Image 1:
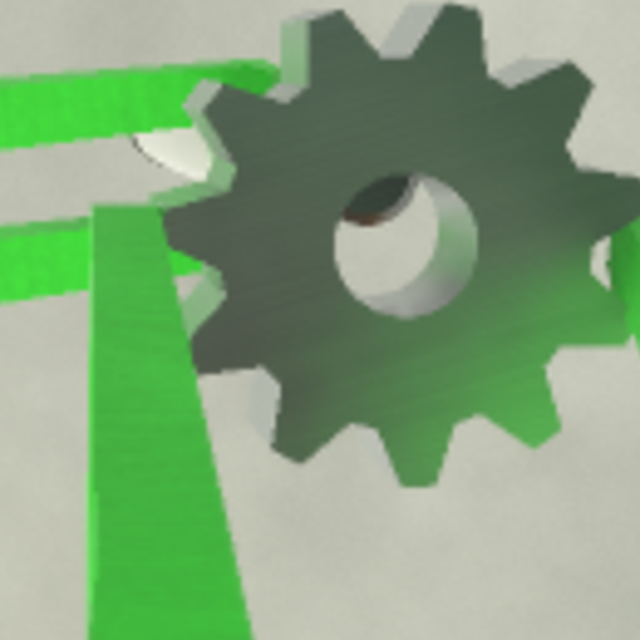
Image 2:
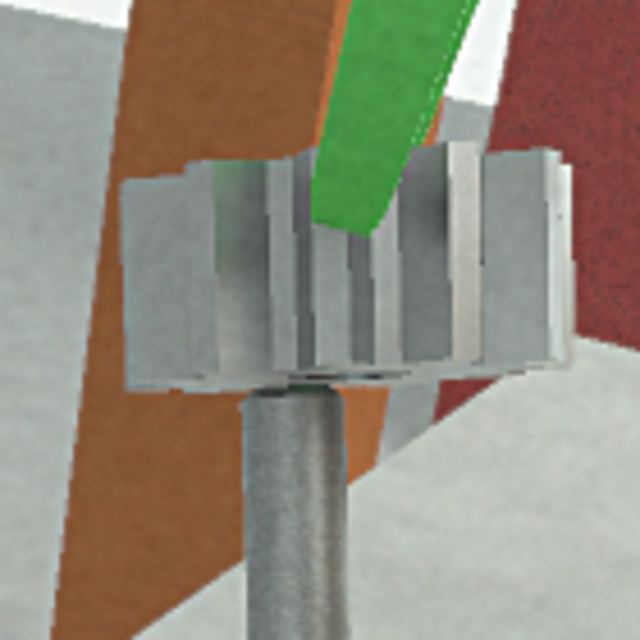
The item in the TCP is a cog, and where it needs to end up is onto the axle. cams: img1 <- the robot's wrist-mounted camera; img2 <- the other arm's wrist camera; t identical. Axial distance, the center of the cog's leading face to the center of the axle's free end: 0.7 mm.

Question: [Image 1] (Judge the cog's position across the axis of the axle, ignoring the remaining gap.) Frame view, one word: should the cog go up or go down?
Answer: up
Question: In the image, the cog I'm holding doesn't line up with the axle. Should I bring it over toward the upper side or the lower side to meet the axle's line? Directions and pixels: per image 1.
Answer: upper
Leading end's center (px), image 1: (371, 228)
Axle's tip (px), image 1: (369, 174)
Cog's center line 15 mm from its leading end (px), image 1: (406, 245)
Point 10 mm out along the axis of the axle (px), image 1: (396, 182)
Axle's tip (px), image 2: (292, 388)
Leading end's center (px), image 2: (345, 377)
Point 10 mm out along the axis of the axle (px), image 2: (288, 258)
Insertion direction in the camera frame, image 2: [0.04, 1.00, 0.07]
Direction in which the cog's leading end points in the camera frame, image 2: [0.04, 0.99, 0.10]
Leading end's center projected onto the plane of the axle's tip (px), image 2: (345, 385)
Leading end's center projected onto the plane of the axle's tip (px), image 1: (369, 228)
